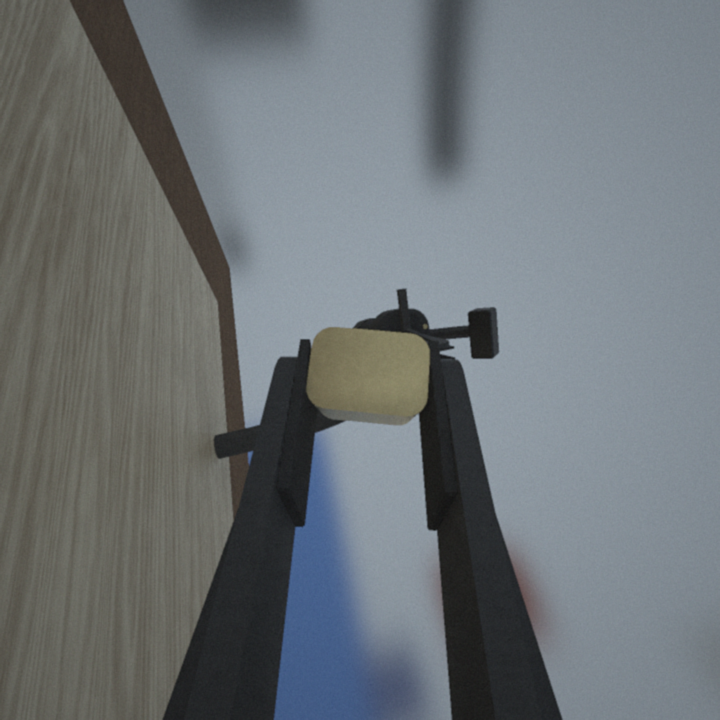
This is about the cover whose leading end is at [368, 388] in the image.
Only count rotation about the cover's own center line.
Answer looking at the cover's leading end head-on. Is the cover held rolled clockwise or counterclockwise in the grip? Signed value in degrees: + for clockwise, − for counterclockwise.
-4
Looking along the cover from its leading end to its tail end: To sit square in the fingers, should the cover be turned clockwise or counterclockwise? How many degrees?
clockwise, 4°
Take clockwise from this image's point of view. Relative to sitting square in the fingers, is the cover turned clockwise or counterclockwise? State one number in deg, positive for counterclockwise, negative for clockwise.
-4
